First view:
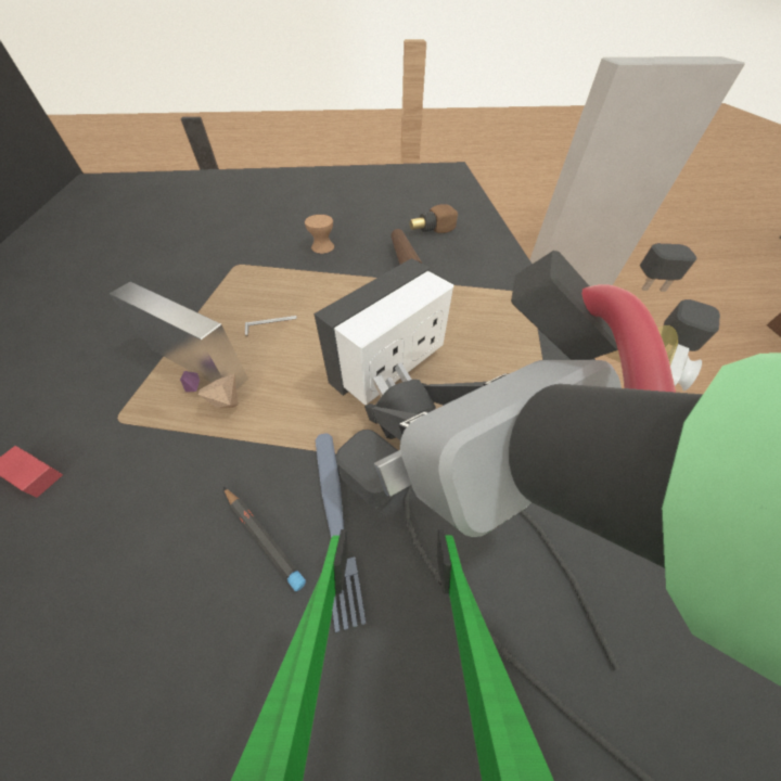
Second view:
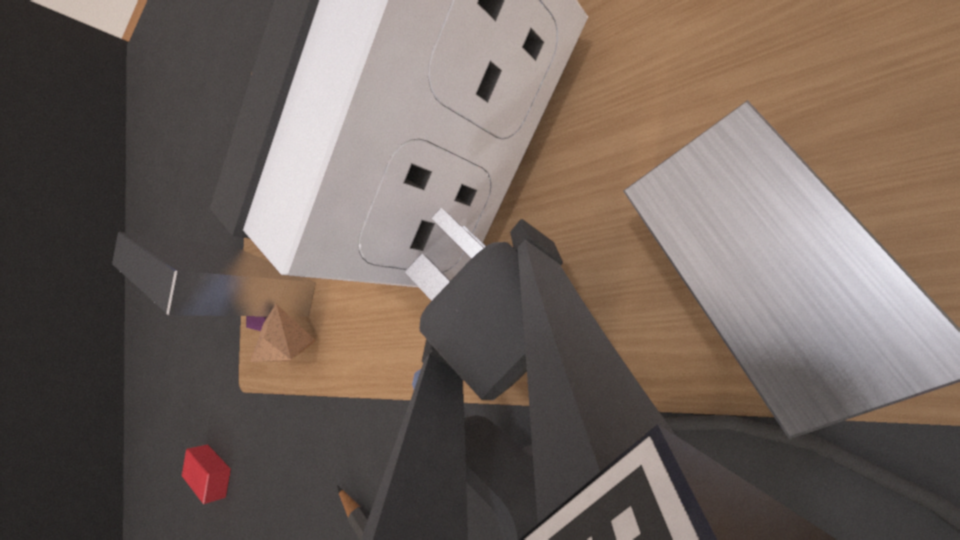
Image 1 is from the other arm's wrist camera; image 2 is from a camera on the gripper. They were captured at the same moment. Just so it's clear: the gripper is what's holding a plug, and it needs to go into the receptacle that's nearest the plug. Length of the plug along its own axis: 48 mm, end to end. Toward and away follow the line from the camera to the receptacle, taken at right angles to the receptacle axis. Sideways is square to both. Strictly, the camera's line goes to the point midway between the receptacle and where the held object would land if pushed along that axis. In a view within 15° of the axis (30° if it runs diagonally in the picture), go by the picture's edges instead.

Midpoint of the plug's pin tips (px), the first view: (383,375)
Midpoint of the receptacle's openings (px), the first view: (387,365)
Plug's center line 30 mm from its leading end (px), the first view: (401,405)
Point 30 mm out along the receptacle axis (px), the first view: (413,385)
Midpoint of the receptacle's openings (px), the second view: (431,214)
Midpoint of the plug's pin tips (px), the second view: (431,245)
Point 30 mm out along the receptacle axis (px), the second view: (497,255)
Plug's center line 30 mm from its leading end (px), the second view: (496,312)
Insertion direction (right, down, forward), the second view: [-0.68, -0.46, 0.58]
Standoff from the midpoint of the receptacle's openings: 4.5 mm
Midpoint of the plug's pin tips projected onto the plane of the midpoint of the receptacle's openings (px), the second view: (422,239)
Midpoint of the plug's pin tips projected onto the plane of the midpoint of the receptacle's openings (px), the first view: (379,372)

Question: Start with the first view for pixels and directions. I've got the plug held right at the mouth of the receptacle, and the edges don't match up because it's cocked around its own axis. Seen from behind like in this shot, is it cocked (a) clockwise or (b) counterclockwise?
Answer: a

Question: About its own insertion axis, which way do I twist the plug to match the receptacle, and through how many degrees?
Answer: Counterclockwise, through 15 degrees.

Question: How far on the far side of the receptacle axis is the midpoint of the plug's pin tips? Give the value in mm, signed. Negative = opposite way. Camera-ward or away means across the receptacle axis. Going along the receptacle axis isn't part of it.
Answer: -3.9

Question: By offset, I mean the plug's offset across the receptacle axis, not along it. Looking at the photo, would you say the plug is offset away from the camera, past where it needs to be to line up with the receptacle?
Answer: No

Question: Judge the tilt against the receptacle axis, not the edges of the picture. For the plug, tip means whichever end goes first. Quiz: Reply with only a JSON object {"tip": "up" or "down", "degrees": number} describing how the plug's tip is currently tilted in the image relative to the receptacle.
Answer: {"tip": "up", "degrees": 21}

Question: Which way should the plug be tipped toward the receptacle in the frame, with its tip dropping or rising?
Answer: dropping

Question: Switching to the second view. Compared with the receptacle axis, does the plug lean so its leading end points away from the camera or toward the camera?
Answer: Toward

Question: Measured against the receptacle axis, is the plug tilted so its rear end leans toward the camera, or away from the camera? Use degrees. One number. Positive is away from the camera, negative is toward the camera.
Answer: 19
